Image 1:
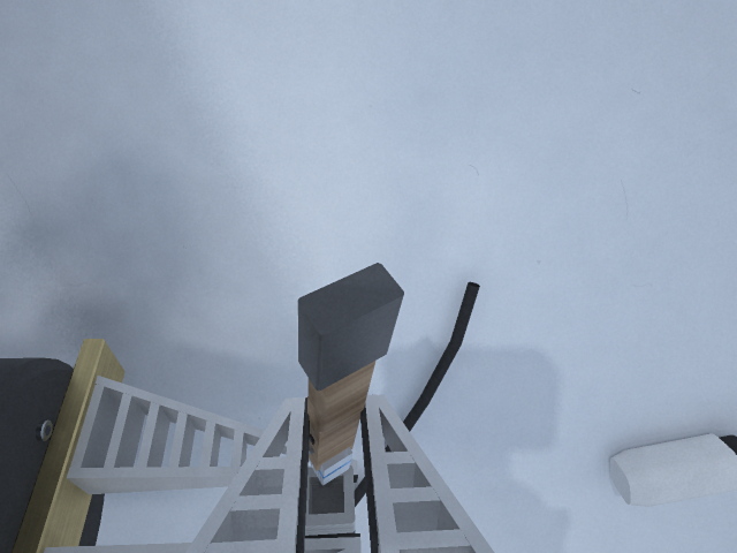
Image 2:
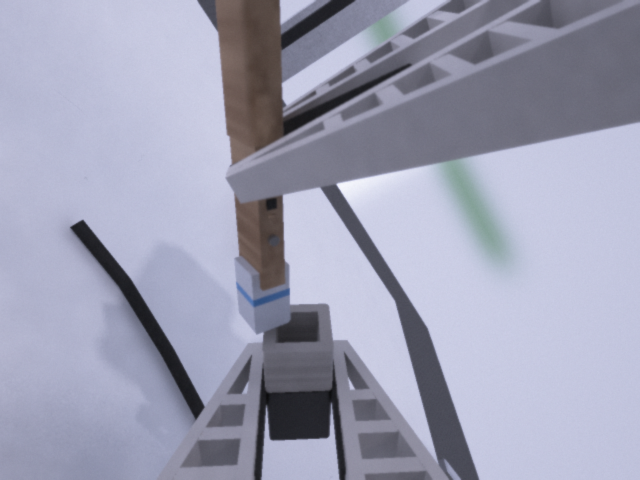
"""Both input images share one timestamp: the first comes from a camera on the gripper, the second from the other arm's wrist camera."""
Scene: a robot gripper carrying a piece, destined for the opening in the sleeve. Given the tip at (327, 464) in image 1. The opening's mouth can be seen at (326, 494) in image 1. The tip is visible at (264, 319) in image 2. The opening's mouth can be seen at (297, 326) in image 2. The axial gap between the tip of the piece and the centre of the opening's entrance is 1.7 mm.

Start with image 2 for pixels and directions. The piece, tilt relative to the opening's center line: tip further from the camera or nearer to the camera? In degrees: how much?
nearer, 5 degrees
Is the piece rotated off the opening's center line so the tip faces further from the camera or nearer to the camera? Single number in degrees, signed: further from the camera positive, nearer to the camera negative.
-5
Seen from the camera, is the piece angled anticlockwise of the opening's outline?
Yes
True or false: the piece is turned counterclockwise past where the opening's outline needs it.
True
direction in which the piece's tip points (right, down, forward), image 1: [-0.11, 0.61, 0.79]
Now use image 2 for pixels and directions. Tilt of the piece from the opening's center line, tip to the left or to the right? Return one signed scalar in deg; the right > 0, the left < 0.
-1
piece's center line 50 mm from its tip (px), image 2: (248, 34)
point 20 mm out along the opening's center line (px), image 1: (321, 469)
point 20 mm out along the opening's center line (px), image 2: (296, 240)
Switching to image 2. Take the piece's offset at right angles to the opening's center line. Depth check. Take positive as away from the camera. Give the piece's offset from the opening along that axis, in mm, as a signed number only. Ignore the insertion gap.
+1
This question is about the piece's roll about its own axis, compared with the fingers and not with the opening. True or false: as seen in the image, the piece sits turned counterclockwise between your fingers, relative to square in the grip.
True
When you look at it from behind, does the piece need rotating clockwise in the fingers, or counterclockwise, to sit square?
clockwise
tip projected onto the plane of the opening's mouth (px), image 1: (328, 466)
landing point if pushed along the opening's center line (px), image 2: (265, 325)
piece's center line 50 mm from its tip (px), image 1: (341, 372)
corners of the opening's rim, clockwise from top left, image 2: (276, 312), (317, 311), (320, 341), (275, 343)
